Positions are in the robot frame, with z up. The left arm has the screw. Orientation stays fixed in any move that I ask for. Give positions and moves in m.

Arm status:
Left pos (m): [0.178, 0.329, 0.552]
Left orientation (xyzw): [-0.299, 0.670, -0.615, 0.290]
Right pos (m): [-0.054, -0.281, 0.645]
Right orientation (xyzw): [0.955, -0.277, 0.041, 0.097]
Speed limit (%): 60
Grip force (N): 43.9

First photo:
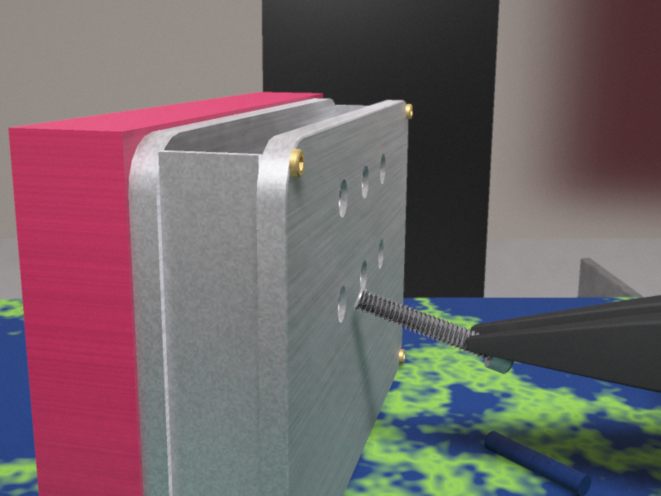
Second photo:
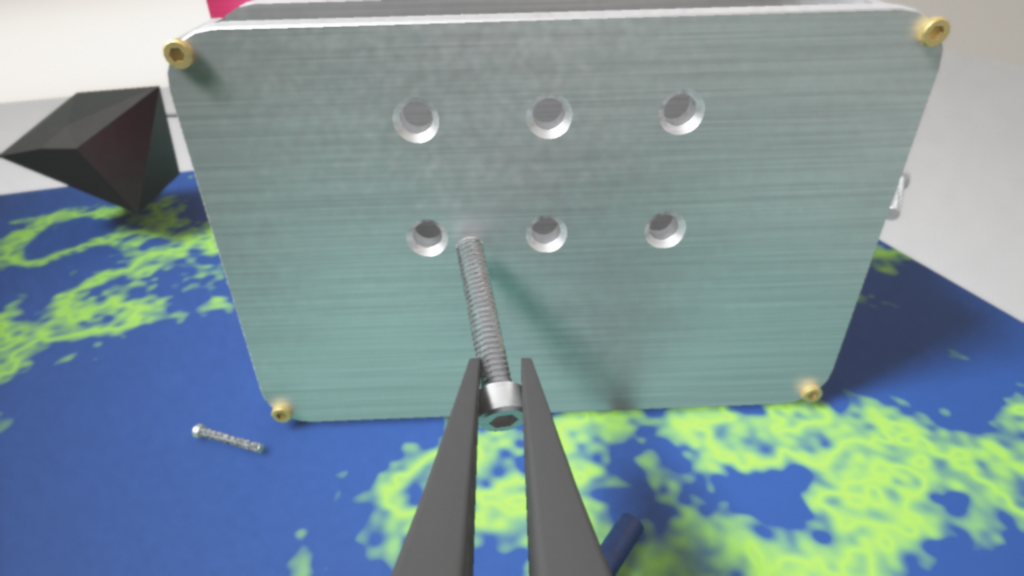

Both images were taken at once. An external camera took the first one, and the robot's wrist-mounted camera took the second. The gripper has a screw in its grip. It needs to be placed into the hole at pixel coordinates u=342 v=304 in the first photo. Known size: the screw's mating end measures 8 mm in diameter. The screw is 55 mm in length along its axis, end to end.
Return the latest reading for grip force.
43.9 N

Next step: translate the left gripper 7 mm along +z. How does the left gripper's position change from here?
[0.000, 0.000, 0.007]
